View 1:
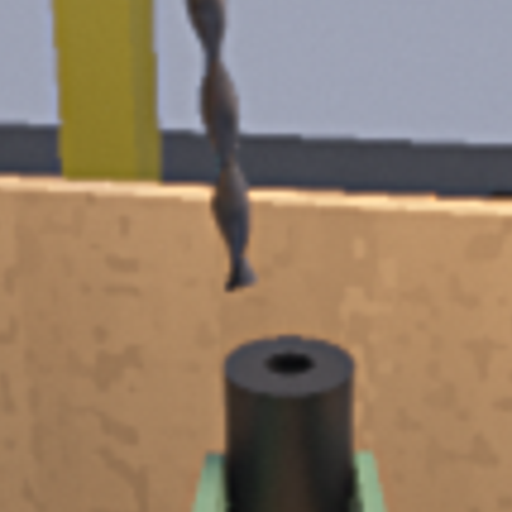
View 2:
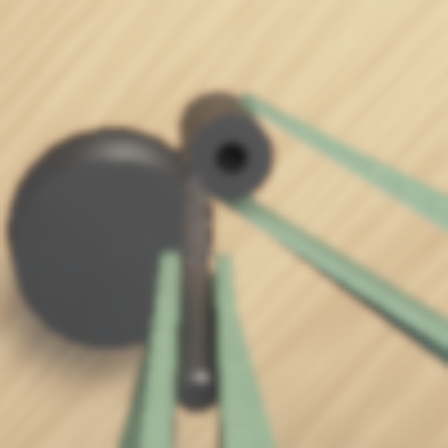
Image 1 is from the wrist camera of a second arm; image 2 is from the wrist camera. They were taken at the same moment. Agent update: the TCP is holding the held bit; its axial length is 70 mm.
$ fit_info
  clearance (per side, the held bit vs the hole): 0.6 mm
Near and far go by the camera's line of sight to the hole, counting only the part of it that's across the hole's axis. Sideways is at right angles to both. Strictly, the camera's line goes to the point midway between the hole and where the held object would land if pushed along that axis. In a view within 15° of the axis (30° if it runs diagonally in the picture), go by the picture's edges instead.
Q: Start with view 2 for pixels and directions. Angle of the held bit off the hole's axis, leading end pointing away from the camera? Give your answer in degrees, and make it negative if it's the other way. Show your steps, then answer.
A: Leading end at (198, 186)
50 mm back along its center line: (197, 314)
If it were straight, that would be at (236, 290)
The difference has a component of 6.7 px away from the camera
At about 7.51 px/mm, that's 6.7 / 7.51 = 0.9 mm
Its back end leans asin(0.9 / 50) = 1° that way, so its leading end points toward the camera
Answer: -1

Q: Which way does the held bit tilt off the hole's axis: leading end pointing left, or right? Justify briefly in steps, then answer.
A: Leading end at (198, 186)
50 mm back along its center line: (197, 314)
If it were straight, that would be at (236, 290)
The difference has a component of 45.6 px left
At about 7.97 px/mm, that's 45.6 / 7.97 = 5.7 mm
Its back end leans asin(5.7 / 50) = 7° that way, so its leading end points right
Answer: Right

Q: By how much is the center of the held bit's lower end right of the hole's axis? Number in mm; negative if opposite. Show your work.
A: Leading end at (198, 186), hole at (231, 158)
Gap along the axis ≈ 8.3 mm
Pushed straight in, it lands at (193, 173)
Its miss has a component of 41.3 px left
Scale that way ≈ 5.64 px/mm
Offset = 41.3 / 5.64 = 7.3 mm
Answer: -7.3
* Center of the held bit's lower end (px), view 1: (241, 285)
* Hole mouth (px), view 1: (289, 363)
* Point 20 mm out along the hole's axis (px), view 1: (289, 206)
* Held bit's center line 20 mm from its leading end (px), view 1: (221, 124)
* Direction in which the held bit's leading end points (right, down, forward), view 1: [0.10, 0.95, 0.28]
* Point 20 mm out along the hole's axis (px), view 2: (247, 188)
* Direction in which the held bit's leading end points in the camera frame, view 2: [-0.03, -0.20, 0.98]
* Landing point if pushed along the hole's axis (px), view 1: (242, 347)

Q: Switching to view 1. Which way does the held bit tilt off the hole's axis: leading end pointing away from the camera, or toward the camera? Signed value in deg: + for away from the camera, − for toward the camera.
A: -3

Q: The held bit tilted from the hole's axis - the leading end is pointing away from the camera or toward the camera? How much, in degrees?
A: 3° toward

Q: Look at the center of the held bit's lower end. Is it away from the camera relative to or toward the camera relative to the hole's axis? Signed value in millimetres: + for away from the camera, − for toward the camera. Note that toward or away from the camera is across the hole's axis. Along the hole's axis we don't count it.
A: 4.5

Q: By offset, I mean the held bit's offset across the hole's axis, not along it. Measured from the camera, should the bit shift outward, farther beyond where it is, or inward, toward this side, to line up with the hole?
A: Inward
